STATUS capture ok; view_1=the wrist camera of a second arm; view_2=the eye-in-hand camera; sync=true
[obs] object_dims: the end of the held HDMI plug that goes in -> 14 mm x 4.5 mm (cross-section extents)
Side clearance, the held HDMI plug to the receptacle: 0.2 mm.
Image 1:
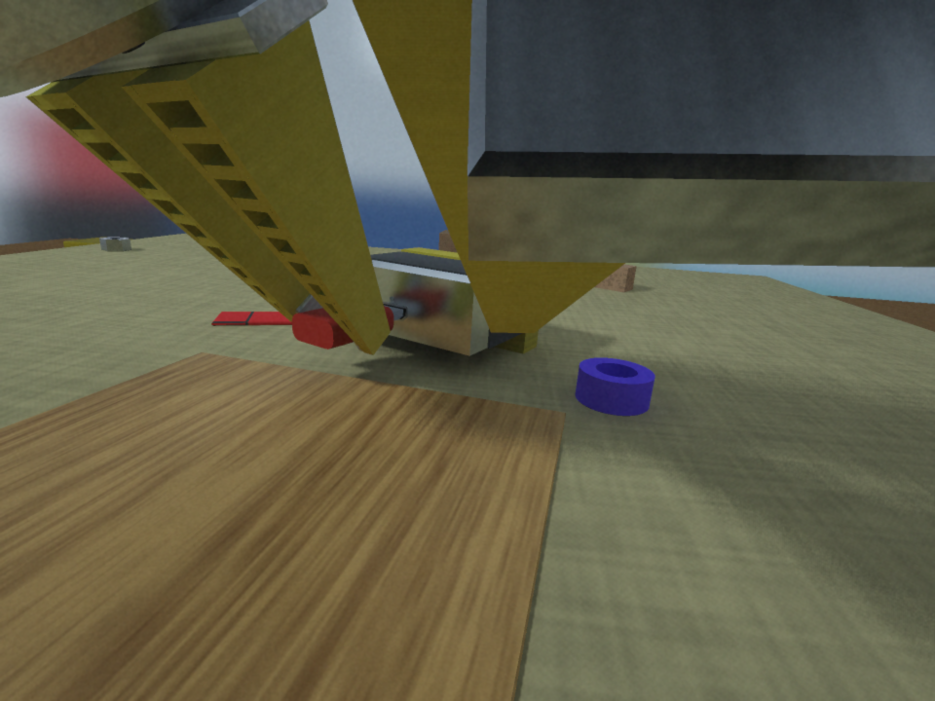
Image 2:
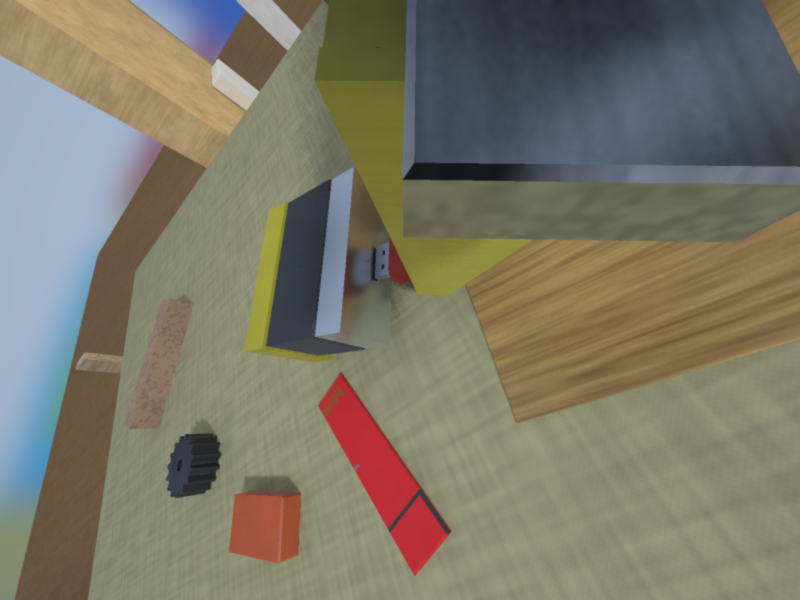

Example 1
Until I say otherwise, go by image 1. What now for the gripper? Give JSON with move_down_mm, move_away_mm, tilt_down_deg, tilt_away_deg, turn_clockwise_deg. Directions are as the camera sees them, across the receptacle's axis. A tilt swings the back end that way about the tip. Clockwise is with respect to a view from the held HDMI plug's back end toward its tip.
{"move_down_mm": 0.1, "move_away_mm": 0.0, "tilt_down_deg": 0, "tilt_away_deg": 0, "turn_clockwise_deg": 0}
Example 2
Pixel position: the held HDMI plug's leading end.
(389, 311)
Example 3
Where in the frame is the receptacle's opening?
(392, 311)
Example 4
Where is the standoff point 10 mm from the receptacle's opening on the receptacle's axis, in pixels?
(375, 315)
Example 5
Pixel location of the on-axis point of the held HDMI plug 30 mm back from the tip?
(333, 325)
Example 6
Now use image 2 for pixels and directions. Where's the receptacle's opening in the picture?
(376, 265)
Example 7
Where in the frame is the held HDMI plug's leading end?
(378, 264)
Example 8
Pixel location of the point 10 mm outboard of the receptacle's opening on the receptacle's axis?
(395, 259)
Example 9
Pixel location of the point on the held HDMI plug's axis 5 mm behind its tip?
(388, 261)
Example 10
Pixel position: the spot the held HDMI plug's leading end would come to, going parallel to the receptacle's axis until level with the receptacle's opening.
(376, 264)
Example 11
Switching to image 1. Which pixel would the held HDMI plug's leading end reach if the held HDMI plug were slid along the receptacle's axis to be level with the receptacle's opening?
(392, 311)
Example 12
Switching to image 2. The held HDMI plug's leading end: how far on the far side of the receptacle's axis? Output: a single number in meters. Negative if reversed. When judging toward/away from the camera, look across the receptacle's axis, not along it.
-0.0001
